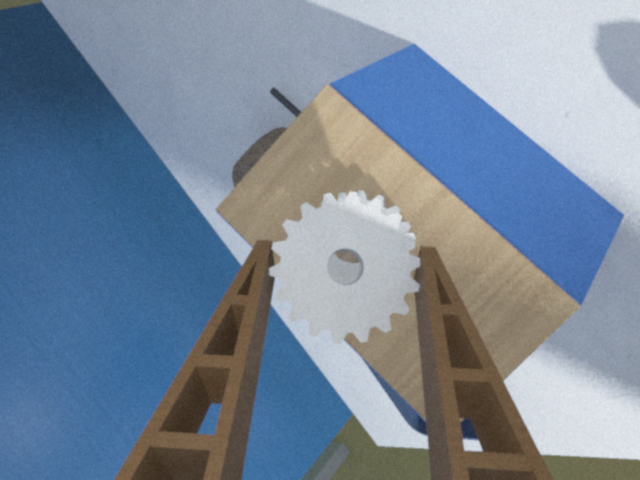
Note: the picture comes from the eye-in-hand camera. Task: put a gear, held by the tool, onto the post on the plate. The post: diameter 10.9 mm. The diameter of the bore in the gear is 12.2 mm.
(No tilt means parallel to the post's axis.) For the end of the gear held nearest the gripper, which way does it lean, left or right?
right

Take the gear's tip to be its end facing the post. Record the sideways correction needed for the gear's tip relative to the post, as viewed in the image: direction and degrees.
Right, 11°

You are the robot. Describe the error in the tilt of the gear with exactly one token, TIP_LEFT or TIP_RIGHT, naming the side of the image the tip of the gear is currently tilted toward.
TIP_LEFT

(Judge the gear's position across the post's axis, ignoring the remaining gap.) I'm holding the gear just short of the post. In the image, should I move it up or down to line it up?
up
